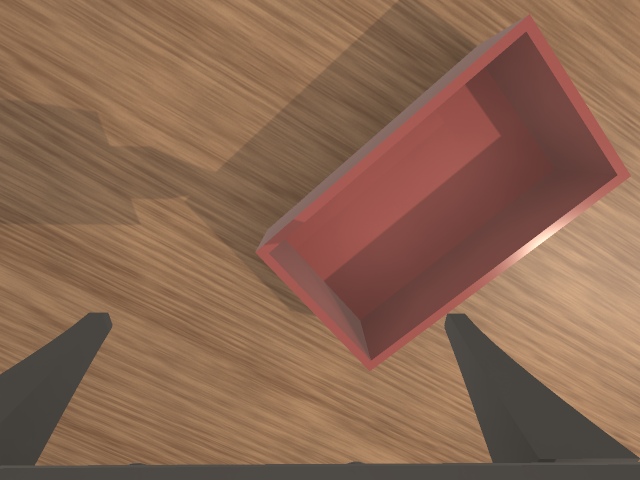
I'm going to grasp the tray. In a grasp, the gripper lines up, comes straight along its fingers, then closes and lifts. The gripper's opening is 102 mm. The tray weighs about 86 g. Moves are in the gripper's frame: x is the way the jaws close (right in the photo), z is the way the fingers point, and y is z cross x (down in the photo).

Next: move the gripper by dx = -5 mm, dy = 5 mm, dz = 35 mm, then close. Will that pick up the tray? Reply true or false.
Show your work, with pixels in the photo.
Open fingertips: (144, 267) and (402, 269)
Their height above the table: 52 mm
Way in: clear.
Between the pads: nothing. They close 10 mm short of it.
Answer: false
